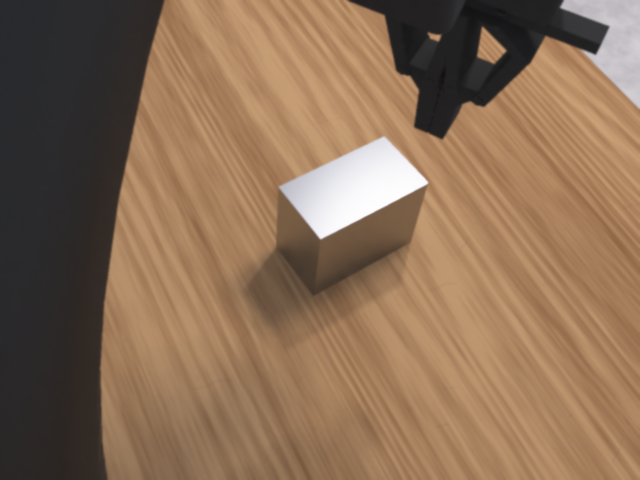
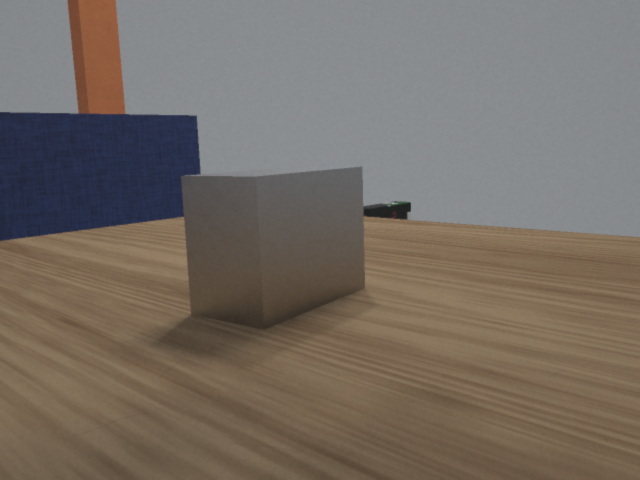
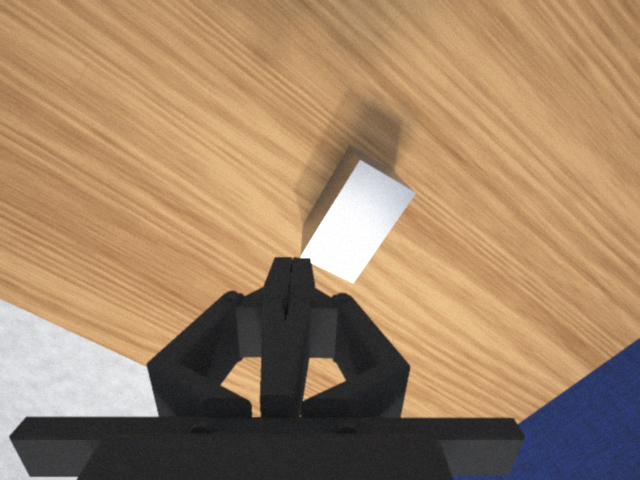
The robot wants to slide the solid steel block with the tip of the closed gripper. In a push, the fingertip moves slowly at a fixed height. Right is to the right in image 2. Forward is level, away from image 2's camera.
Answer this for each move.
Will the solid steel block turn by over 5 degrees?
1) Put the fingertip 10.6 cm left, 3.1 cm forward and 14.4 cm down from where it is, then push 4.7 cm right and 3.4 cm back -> Yes
